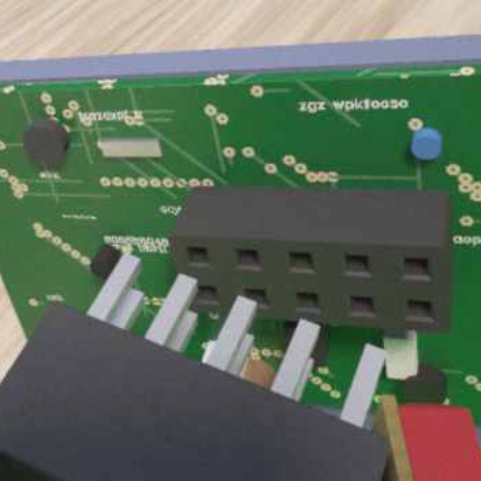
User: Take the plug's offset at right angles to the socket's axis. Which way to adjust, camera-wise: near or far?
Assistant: Far.
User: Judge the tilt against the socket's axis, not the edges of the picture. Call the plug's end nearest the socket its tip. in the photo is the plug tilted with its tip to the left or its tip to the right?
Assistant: right
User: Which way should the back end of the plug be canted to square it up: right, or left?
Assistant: It should be canted right.
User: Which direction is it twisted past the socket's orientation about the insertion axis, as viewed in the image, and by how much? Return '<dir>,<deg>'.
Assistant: clockwise,15
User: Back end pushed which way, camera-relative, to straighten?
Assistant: Toward the camera.
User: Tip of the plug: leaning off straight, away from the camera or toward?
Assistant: Toward
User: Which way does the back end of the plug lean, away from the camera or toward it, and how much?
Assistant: Away from the camera, 11 degrees.
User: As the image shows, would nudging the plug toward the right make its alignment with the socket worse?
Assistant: No
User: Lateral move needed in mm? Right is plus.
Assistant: 6 mm
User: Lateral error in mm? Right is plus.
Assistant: -6 mm
